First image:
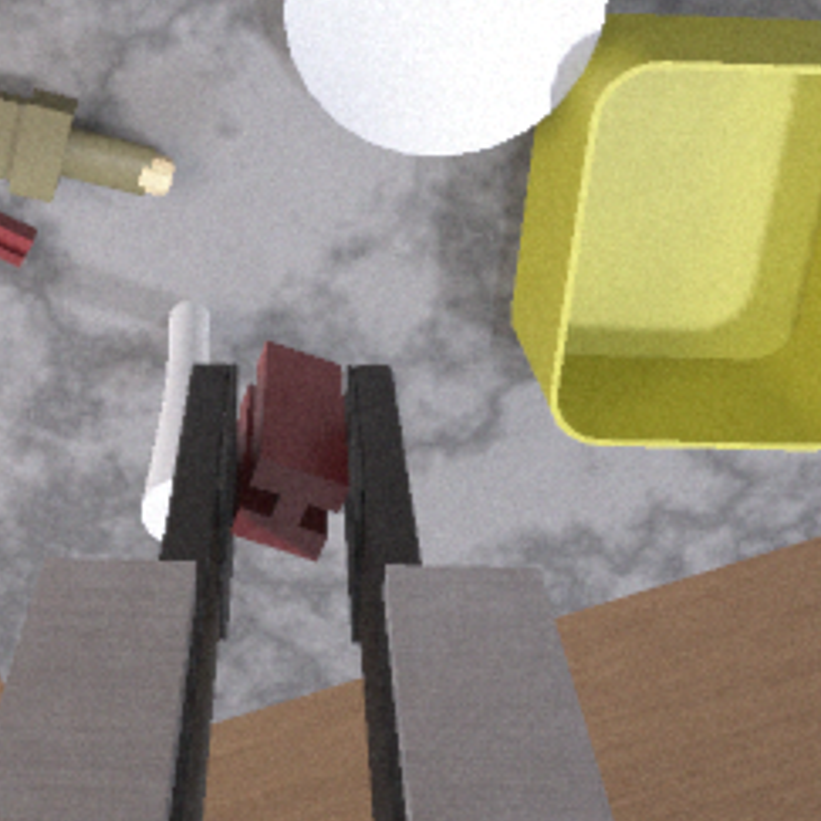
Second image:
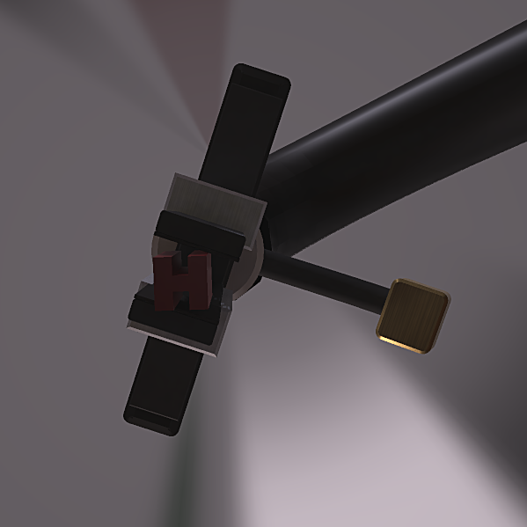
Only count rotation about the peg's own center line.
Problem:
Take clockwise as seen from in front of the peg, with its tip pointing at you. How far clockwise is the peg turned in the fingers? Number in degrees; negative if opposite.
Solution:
-19.8
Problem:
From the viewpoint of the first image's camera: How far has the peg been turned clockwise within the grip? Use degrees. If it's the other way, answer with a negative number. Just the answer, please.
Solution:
19.8
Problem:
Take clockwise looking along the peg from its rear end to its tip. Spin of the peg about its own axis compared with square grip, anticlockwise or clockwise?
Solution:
Clockwise
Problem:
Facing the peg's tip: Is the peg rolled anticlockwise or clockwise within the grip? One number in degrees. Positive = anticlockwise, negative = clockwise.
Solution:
19.8
